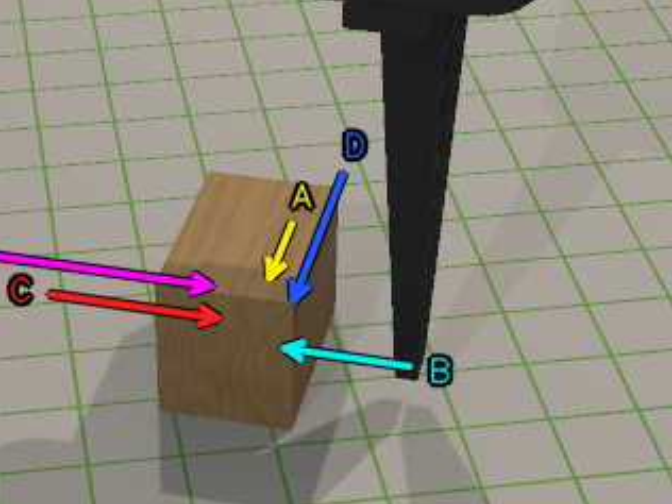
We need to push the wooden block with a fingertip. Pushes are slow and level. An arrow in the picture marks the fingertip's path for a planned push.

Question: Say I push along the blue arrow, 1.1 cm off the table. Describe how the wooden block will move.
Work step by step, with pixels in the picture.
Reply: The push goes from (343, 174) to (294, 299).
In the picture, it goes mostly down.
The center of mass is at (249, 297). Projected to the push's height, it's at (249, 319).
The push's line passes right of the center of mass.
Pushing down, right of the center of mass, turns it clockwise.
Answer: It slides, and turns clockwise by about 10° (seen from above).
